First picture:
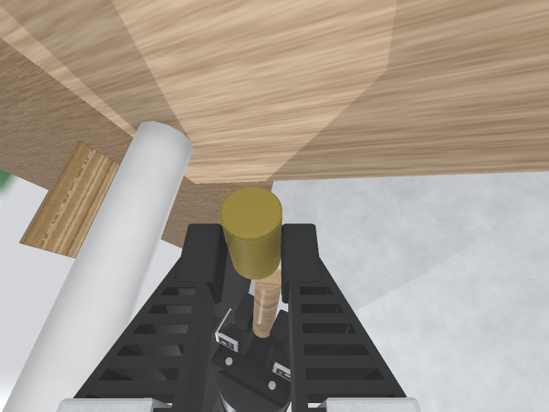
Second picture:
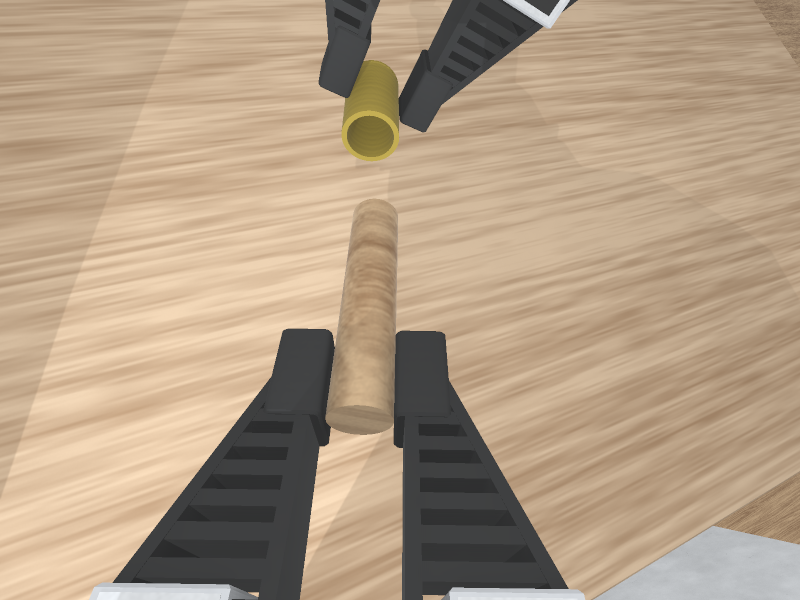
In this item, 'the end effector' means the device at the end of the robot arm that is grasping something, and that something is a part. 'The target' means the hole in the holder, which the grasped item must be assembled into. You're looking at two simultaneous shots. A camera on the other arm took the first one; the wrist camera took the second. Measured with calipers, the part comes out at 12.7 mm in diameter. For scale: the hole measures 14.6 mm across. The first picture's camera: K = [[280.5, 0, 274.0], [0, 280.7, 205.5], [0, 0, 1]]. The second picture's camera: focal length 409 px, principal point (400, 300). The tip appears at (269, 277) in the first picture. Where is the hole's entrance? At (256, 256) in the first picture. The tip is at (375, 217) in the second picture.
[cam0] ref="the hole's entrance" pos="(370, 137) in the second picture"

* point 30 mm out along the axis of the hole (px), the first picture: (260, 286)
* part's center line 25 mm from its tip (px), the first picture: (266, 301)
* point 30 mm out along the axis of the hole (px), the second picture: (367, 207)
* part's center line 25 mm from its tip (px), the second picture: (370, 282)
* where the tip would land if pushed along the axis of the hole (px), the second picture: (377, 152)
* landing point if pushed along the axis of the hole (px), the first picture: (268, 246)

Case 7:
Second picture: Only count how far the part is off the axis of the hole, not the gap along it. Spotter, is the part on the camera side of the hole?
No

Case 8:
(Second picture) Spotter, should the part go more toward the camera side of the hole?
Yes

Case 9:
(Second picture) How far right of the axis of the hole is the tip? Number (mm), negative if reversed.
2.4

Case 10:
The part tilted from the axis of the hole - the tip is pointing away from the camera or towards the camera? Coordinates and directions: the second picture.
away

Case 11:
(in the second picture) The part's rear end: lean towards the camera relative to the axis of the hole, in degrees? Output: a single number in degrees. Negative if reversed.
7.9

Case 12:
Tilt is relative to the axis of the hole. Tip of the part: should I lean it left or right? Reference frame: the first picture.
Left.

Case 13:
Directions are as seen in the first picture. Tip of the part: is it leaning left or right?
Right.

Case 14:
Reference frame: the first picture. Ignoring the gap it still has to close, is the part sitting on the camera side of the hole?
No

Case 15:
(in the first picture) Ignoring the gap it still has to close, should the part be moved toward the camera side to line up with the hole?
Yes
